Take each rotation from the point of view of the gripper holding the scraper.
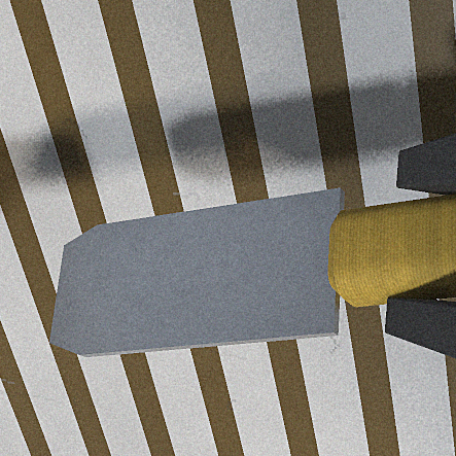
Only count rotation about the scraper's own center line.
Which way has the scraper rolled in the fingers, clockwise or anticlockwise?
clockwise
